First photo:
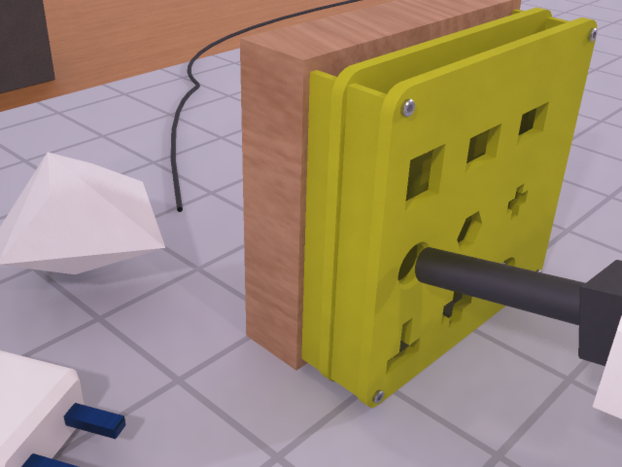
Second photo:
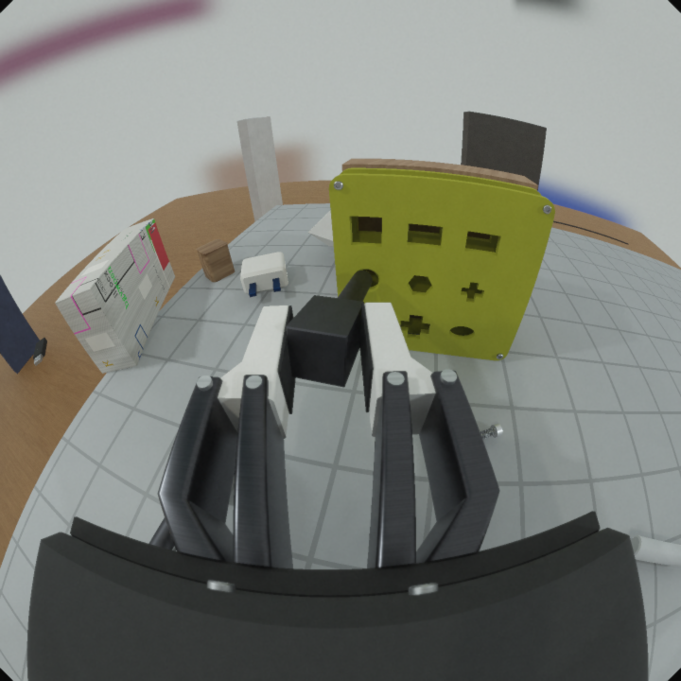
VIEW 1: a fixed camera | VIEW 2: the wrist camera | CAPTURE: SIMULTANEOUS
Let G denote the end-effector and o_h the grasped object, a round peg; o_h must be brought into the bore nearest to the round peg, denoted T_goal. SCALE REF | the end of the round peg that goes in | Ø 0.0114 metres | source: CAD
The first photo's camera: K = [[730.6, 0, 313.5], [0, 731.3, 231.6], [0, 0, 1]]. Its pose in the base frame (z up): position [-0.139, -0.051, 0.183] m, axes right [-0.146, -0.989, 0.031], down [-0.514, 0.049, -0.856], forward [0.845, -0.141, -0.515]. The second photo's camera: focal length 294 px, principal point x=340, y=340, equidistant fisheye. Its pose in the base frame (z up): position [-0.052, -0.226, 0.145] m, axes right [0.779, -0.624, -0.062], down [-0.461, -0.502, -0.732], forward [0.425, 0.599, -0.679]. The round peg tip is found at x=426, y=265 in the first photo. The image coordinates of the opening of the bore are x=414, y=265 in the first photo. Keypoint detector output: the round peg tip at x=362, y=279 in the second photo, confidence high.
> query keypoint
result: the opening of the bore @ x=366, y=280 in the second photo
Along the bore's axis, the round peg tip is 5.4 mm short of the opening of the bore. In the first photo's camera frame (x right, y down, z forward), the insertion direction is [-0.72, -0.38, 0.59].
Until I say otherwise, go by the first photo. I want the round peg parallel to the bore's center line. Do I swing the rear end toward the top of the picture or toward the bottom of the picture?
Down
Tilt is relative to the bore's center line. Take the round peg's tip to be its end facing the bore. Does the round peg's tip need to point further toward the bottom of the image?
No
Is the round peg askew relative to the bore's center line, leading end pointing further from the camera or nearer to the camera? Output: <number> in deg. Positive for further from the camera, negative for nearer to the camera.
8.1
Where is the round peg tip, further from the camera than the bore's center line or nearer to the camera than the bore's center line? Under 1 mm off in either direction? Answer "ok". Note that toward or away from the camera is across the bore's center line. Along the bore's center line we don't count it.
Nearer
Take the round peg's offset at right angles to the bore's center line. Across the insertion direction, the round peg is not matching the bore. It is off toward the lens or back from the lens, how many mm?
Toward the lens, 3.6 mm.
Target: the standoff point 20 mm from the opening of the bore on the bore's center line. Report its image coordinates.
x=466, y=292
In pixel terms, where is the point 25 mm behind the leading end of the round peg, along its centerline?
x=496, y=282
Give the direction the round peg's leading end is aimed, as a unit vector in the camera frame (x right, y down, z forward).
[-0.71, -0.17, 0.69]
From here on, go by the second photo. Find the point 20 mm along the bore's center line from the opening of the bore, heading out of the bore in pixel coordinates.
x=360, y=299
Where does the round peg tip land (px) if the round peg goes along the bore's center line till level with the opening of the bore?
x=364, y=275
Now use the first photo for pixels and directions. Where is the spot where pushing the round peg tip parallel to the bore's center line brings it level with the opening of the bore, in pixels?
x=412, y=258
